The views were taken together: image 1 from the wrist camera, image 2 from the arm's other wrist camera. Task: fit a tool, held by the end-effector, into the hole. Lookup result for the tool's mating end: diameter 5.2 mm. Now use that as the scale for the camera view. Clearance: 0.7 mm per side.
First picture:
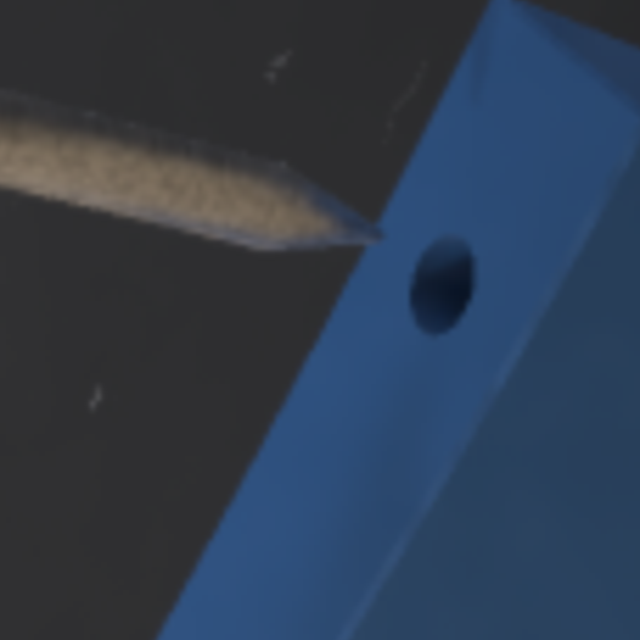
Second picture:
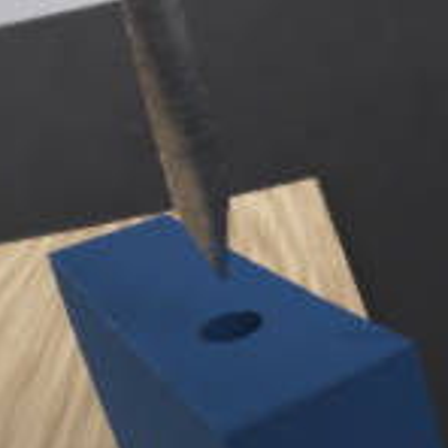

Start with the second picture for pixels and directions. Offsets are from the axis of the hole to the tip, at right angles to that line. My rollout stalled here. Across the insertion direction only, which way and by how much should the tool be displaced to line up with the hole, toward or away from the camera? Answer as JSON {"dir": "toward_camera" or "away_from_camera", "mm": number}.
{"dir": "away_from_camera", "mm": 2}

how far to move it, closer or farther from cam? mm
farther, 2 mm

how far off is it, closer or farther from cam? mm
closer, 2 mm

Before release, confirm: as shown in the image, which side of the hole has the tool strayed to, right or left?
Right

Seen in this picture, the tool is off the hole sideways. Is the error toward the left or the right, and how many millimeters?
Toward the right, 1 mm

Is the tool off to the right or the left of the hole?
It's off to the right.
